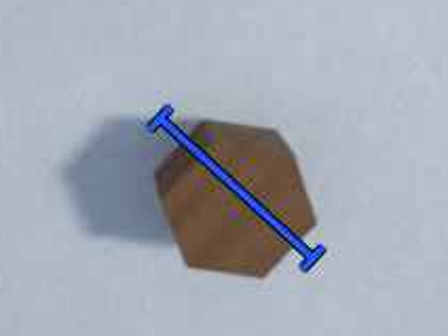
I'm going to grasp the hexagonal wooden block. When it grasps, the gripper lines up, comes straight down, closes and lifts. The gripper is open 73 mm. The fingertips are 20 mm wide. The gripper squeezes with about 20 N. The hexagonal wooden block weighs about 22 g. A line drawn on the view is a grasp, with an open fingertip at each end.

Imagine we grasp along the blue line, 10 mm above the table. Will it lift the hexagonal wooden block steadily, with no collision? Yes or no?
Yes
